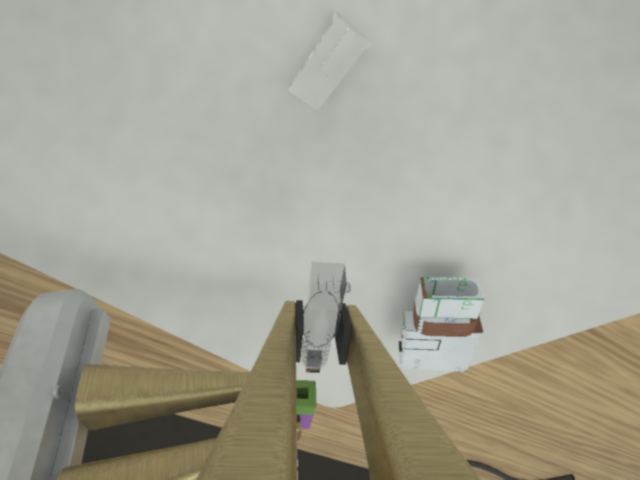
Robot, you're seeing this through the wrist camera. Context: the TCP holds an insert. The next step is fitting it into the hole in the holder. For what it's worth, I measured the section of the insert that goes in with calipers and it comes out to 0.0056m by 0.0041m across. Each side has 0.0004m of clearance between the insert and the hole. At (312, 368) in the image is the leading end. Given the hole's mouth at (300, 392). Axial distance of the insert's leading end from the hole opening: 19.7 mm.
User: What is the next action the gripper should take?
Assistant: Tilt the insert's rear end 2.9° nearer to the camera, pivoting on its leading end. Shift the insert 2.6 mm to the left and 2.3 mm nearer to the camera. Then slide it straight in.
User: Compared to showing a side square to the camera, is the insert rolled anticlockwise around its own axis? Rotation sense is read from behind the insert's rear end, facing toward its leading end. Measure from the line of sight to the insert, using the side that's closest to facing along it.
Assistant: yes
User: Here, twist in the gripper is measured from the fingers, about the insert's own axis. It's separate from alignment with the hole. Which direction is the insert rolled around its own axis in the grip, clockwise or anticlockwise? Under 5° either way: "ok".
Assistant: ok
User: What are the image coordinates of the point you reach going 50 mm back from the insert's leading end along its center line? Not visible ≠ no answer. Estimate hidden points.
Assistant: (326, 285)
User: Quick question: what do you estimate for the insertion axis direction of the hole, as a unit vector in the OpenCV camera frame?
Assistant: [-0.12, 0.70, 0.70]
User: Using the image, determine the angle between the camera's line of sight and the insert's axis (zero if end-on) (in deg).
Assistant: 29.8°
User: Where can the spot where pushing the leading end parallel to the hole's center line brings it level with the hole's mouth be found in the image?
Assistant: (307, 389)
